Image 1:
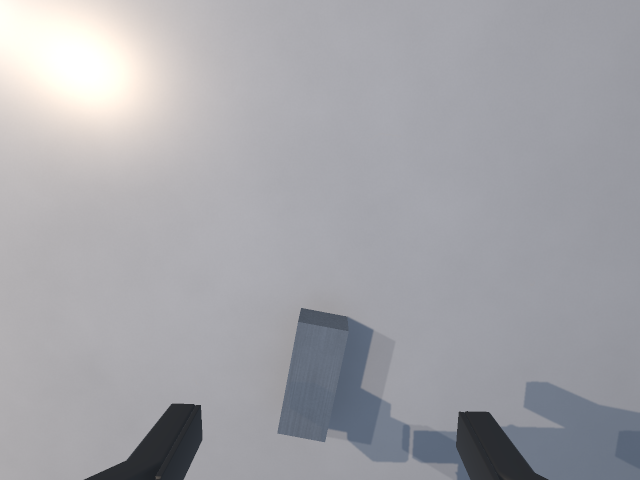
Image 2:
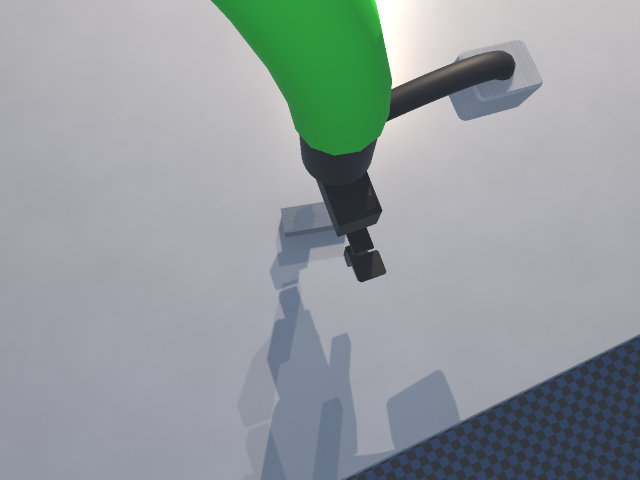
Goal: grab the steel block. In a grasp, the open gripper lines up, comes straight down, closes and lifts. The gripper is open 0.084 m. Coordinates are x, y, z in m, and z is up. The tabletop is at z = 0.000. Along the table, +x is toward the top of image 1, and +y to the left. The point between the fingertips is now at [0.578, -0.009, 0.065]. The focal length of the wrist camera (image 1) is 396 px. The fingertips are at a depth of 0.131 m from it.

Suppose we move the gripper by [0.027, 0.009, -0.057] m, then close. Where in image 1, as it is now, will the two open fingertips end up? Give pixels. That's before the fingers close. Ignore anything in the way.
[219, 290] and [402, 293]

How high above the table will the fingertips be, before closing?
0.009 m

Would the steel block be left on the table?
Yes.

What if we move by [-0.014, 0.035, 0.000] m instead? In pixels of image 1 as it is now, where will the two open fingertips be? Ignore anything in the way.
[102, 457] and [347, 465]

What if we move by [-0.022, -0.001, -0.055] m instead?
[244, 390] and [420, 395]

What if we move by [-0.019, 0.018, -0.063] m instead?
[209, 375] and [378, 380]

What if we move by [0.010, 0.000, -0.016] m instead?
[214, 368] and [445, 374]

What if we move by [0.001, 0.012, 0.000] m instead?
[167, 419] and [421, 426]

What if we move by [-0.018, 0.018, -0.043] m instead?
[196, 395] and [384, 400]

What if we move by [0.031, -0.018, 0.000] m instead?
[252, 335] and [521, 341]

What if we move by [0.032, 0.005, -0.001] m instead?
[183, 330] and [446, 336]
